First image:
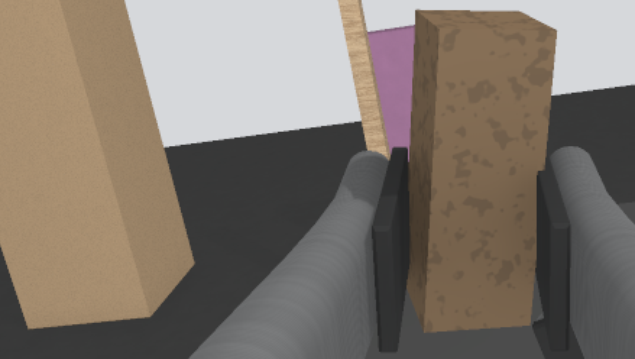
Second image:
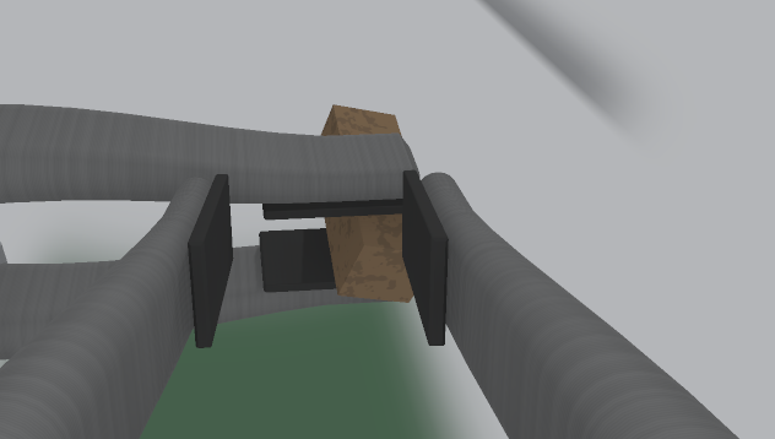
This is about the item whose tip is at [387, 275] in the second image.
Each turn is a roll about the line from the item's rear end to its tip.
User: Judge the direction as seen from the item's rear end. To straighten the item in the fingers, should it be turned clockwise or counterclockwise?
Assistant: Clockwise
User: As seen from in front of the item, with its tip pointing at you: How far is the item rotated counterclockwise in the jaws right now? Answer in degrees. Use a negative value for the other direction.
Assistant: -14
